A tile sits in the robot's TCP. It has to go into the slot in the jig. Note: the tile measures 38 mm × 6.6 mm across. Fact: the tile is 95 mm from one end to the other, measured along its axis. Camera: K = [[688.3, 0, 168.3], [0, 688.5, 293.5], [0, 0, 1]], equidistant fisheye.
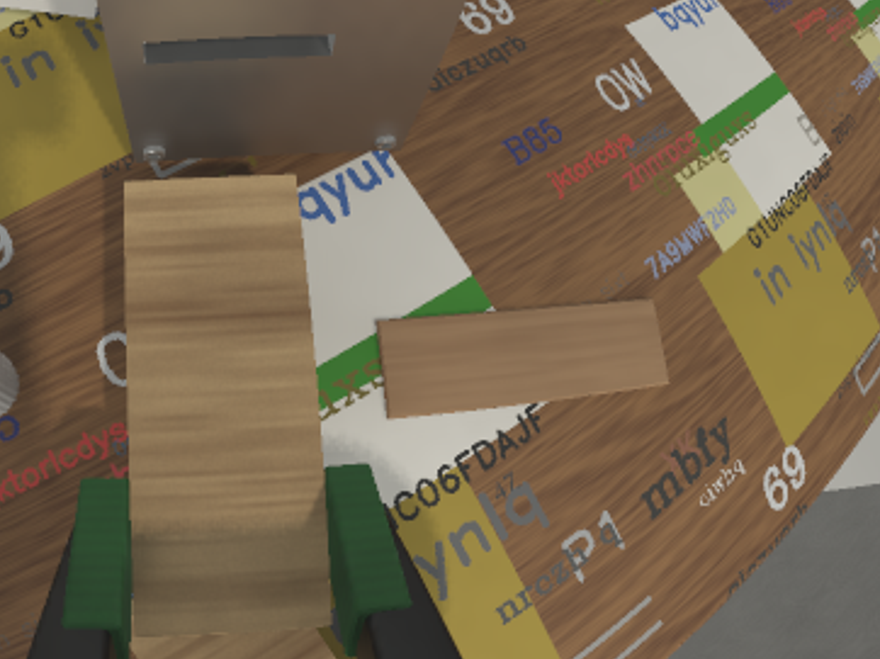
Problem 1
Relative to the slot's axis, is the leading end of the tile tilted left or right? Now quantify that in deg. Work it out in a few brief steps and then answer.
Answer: Leading end at (209, 183)
50 mm back along its center line: (223, 407)
If it were straight, that would be at (223, 407)
The difference has a component of 0.0 px left
At about 4.95 px/mm, that's 0.0 / 4.95 = 0.0 mm
Its rear end leans asin(0.0 / 50) = 0° that way
Final answer: 0 degrees
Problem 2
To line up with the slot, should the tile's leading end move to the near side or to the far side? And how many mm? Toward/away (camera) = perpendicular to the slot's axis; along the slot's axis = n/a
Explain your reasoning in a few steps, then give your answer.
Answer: Leading end at (209, 183), slot at (239, 48)
Gap along the axis ≈ 17.1 mm
Pushed straight in, it lands at (205, 119)
Its miss has a component of 67.7 px to the far side
Scale that way ≈ 2.59 px/mm
Offset = 67.7 / 2.59 = 26.1 mm
Final answer: 26.1 mm to the near side
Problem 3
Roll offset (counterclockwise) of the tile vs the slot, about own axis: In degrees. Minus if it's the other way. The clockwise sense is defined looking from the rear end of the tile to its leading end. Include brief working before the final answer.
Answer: Across its leading end, its midline runs from (125, 188) to (293, 180)
Matched to the slot, that would run from (125, 188) to (294, 179)
So it's rolled about 1° clockwise
Final answer: -1
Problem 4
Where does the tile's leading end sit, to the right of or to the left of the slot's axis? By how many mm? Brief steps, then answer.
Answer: Leading end at (209, 183), slot at (239, 48)
Gap along the axis ≈ 17.1 mm
Pushed straight in, it lands at (205, 119)
Its miss has a component of 40.1 px left
Scale that way ≈ 4.59 px/mm
Offset = 40.1 / 4.59 = 8.7 mm
Final answer: 8.7 mm left
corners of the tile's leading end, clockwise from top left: (123, 181), (295, 173), (292, 186), (126, 194)
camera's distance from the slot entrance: 14.2 cm
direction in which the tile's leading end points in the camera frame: [-0.04, -0.95, 0.31]
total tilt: 0 degrees
